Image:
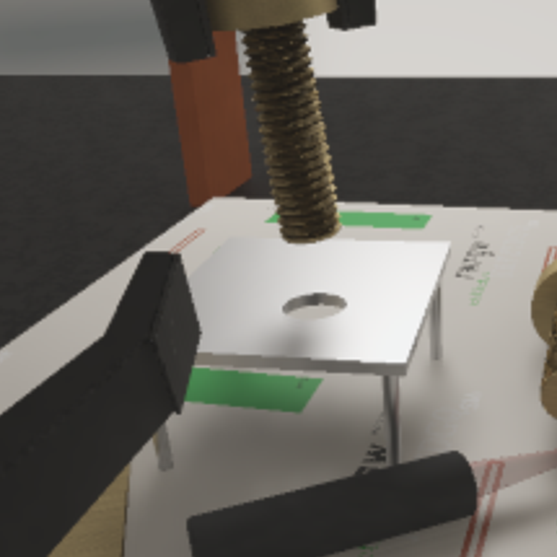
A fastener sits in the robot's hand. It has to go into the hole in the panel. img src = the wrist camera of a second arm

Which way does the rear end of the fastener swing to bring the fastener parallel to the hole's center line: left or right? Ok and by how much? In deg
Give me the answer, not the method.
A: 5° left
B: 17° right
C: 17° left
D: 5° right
D

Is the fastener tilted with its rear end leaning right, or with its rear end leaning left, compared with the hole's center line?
left

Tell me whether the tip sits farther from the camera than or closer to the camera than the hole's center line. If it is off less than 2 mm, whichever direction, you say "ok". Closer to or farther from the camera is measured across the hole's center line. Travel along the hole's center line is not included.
farther

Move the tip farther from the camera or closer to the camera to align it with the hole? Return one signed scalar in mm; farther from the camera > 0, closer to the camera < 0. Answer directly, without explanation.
-7.3

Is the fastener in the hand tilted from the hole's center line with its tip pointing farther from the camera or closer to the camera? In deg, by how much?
farther, 1°

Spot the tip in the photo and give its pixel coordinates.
(311, 233)

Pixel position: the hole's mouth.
(314, 305)

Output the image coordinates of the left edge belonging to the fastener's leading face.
(283, 238)

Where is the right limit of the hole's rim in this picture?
(347, 303)

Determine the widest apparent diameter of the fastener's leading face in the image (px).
57 px

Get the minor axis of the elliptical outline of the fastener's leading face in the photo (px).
20 px

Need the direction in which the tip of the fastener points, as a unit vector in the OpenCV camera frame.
[0.13, 0.87, 0.48]

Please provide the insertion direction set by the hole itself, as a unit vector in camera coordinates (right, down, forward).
[0.04, 0.89, 0.46]

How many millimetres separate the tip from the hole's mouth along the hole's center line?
21.9 mm

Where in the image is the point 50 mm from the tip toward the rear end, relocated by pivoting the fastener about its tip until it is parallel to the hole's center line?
(297, 70)

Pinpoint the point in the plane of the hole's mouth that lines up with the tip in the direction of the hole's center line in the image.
(317, 296)
